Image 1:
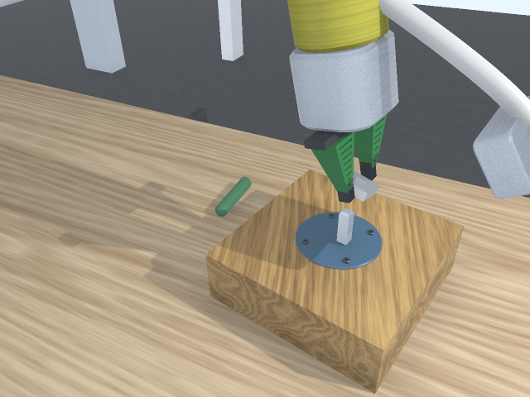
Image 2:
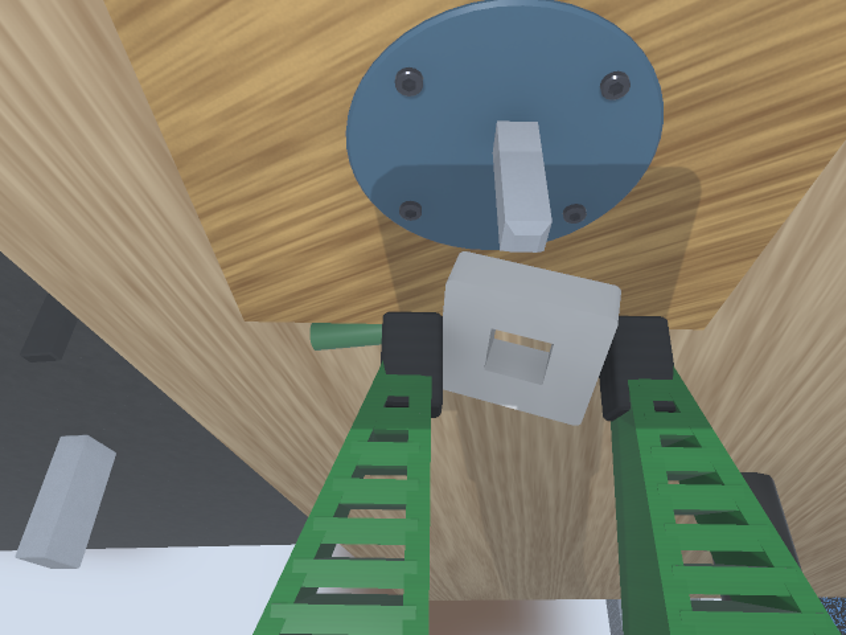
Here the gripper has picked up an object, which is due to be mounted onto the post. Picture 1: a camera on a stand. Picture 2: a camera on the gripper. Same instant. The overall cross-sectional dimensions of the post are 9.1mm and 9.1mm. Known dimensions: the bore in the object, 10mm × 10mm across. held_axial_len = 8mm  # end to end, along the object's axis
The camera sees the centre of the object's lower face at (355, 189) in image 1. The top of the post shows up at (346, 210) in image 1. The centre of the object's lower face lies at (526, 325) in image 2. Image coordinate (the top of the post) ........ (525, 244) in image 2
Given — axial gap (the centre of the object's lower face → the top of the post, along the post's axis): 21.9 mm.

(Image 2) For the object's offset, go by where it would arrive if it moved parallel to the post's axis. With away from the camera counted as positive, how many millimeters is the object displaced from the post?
-4.6 mm
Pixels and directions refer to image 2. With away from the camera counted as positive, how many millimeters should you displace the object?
4.6 mm
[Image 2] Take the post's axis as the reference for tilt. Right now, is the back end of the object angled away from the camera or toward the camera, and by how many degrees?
Toward the camera, 17 degrees
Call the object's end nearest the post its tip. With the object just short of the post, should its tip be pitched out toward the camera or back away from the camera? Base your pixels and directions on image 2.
Out toward the camera
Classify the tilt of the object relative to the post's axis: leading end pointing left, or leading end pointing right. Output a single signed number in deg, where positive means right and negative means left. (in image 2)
+14
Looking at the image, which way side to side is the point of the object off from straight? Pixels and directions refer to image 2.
Right
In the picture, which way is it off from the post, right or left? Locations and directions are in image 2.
left
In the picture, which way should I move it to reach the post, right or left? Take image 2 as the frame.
right
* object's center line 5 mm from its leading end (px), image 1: (358, 183)
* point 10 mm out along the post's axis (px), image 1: (347, 200)
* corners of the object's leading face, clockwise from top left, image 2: (459, 248), (623, 286), (584, 393), (447, 357)
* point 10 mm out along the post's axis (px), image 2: (530, 284)
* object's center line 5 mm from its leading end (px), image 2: (520, 345)
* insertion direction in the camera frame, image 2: [0.01, -0.82, 0.57]
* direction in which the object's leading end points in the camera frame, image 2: [0.30, -0.63, 0.71]
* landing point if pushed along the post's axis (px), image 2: (516, 229)
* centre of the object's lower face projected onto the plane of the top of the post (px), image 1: (352, 211)
